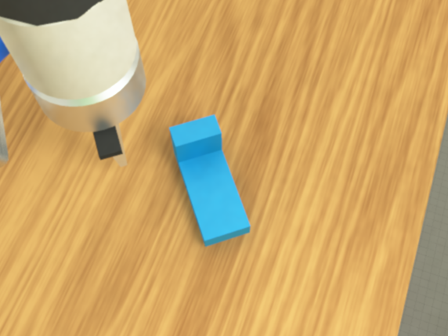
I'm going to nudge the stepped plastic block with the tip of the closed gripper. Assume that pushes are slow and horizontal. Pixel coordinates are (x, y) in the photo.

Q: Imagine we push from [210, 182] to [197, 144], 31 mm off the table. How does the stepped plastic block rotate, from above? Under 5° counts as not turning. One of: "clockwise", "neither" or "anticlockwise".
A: neither
